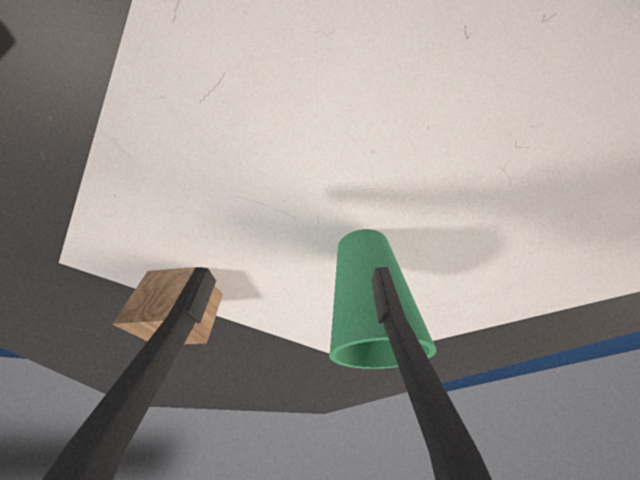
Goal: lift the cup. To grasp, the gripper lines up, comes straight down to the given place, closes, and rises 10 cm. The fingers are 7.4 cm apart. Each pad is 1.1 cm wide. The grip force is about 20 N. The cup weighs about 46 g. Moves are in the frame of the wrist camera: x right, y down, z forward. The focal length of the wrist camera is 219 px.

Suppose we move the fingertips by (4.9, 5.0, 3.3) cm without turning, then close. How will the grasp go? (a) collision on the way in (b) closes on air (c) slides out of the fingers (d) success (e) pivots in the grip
d

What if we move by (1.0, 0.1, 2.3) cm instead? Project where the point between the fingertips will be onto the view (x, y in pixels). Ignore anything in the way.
(314, 269)

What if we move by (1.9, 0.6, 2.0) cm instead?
(330, 279)

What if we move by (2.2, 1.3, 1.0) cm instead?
(339, 297)

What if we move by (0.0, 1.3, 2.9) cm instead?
(298, 287)
